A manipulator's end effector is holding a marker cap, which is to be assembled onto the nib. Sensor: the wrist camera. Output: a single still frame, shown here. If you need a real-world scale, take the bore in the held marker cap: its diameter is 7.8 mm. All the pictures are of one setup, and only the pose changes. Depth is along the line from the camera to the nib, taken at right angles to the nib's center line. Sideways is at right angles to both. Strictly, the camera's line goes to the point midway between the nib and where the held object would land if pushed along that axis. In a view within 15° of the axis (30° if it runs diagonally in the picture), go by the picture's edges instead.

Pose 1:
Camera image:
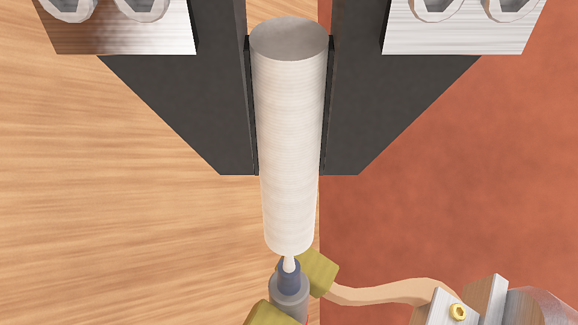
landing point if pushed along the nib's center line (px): (288, 254)

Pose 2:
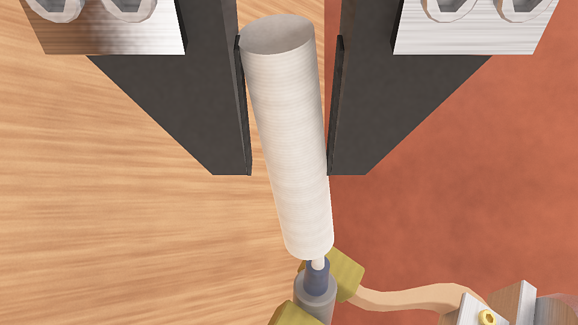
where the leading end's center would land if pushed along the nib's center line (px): (308, 248)

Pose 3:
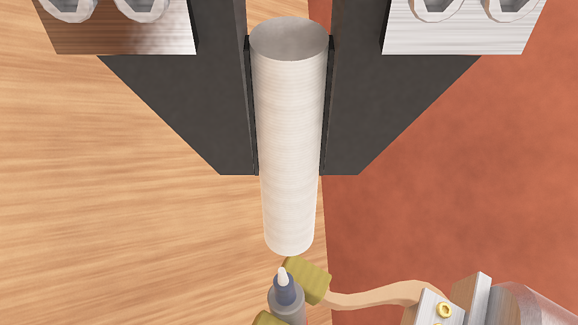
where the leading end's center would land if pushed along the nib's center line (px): (294, 282)

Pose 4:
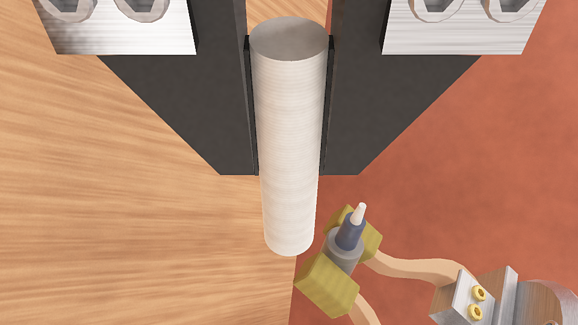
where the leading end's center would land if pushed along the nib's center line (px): (287, 241)

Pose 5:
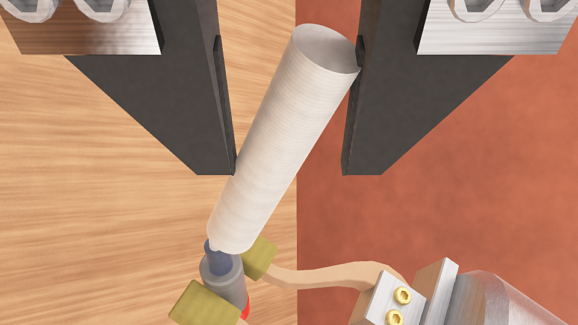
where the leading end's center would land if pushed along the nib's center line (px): (232, 240)

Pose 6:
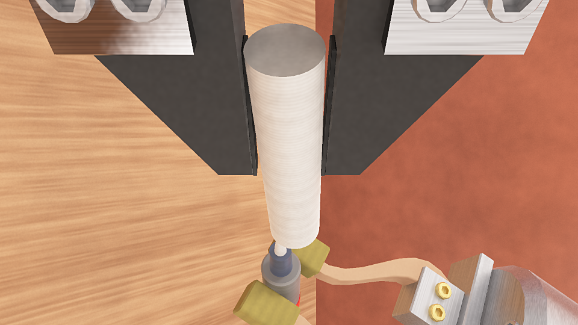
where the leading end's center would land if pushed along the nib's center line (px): (294, 247)

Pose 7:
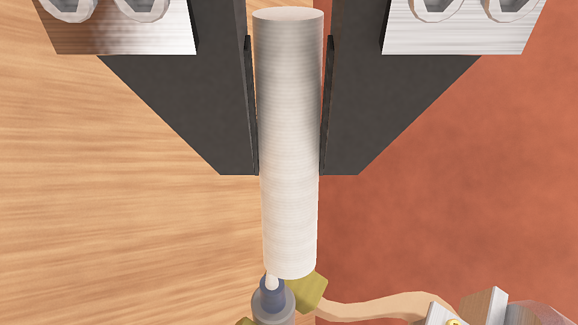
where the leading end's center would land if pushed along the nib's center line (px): (289, 273)

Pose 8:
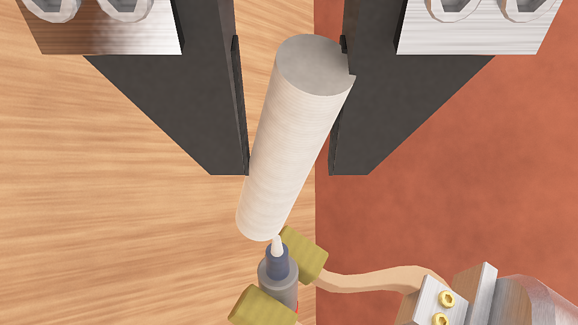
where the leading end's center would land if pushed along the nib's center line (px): (261, 236)
